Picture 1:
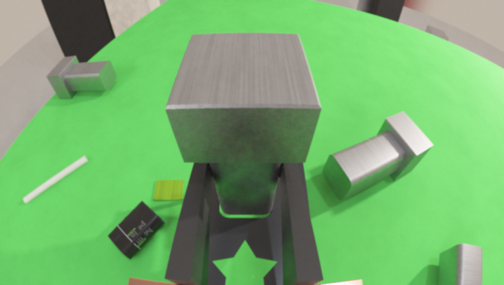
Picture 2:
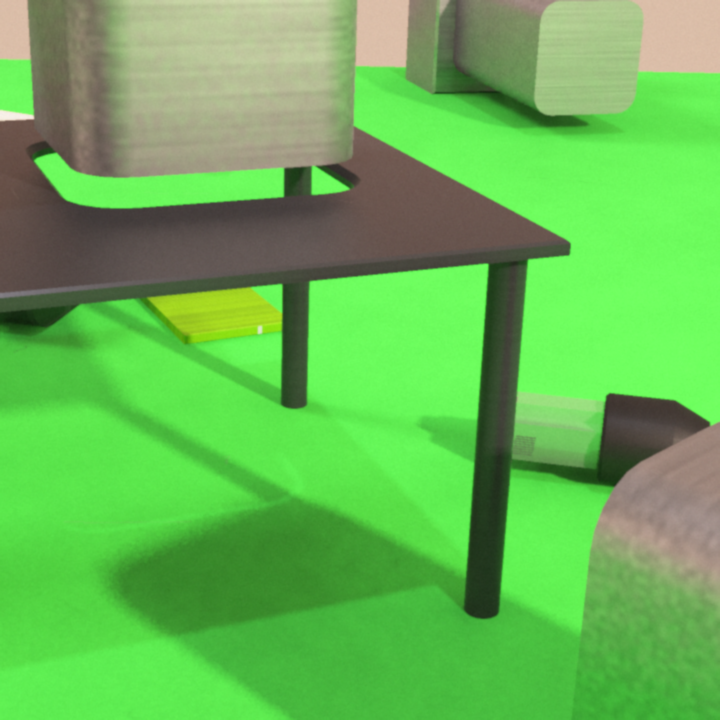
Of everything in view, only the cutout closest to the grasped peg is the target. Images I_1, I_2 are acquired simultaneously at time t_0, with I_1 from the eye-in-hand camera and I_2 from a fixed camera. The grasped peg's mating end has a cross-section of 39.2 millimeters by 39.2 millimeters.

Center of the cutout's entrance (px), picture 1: (245, 193)
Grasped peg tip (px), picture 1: (246, 191)
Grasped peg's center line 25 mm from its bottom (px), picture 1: (246, 175)
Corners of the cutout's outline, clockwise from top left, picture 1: (221, 171), (269, 171), (271, 217), (218, 216)
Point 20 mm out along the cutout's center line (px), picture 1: (244, 181)
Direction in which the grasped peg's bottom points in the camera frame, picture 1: [0.00, 0.62, 0.79]
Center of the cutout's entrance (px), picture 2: (188, 163)
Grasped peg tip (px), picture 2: (189, 139)
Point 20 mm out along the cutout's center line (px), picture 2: (186, 23)
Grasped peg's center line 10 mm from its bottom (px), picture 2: (188, 68)
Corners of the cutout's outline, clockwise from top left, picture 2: (23, 141), (273, 127), (371, 188), (79, 209)
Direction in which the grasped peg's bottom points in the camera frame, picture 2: [-0.03, 0.93, 0.37]
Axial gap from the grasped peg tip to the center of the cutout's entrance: 3.9 mm
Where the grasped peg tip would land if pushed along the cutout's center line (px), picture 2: (189, 165)
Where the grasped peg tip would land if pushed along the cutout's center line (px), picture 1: (246, 193)
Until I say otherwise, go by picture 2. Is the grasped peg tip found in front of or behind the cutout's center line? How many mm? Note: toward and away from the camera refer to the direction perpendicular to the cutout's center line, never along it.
1.1 mm in front
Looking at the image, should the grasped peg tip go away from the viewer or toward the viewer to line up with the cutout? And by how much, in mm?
1.1 mm away
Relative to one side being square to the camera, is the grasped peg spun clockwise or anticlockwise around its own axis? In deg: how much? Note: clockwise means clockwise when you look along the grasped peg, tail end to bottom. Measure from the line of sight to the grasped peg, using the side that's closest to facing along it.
16 deg anticlockwise
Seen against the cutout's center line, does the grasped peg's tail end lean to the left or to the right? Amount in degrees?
0 deg
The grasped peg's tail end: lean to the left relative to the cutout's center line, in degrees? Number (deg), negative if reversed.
0
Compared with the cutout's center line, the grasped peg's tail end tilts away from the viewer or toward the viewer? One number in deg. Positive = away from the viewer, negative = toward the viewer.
0
